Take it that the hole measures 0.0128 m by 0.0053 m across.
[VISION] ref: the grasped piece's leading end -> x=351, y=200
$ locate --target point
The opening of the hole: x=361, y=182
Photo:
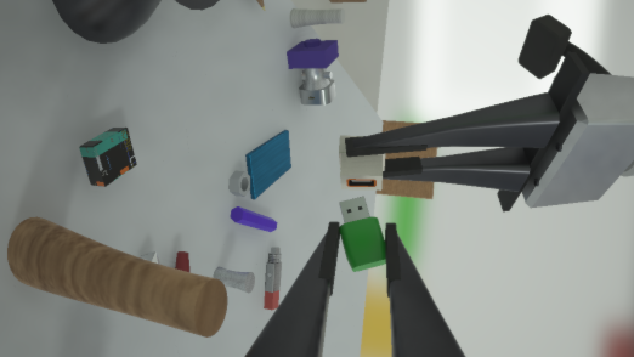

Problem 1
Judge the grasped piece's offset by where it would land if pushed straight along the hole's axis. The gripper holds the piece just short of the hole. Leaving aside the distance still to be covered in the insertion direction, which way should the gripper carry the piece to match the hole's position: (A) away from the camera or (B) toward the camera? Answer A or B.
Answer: A
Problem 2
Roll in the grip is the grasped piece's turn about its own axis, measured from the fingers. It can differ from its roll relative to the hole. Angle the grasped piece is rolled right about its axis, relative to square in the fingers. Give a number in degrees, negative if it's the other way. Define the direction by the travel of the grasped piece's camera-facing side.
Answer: 1
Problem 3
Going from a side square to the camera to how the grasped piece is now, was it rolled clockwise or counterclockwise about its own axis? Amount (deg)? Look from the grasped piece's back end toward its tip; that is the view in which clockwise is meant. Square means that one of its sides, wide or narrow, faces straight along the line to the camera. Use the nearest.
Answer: 5° clockwise
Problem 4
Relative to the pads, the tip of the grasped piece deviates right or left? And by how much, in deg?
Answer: 16° left
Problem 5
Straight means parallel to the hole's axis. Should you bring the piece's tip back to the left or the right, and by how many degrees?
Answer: The right, 17°
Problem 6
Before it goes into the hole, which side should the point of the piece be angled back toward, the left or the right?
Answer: It should be angled back toward the right.
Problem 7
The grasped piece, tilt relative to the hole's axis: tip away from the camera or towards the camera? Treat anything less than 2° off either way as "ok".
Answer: towards
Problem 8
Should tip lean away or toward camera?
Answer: away
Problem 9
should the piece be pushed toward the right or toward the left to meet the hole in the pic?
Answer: toward the right
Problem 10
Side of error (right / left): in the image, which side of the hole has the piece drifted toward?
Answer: Left
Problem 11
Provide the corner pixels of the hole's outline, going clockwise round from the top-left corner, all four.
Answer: x=348, y=179, x=374, y=180, x=374, y=186, x=348, y=185
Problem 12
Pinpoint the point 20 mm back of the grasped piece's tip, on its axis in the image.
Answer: x=362, y=239
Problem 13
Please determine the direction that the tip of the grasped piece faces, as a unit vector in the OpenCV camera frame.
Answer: [-0.27, -0.89, 0.37]
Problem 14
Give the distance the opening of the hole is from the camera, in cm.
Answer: 19.1 cm
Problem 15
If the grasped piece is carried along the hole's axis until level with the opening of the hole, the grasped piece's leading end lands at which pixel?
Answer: x=352, y=178
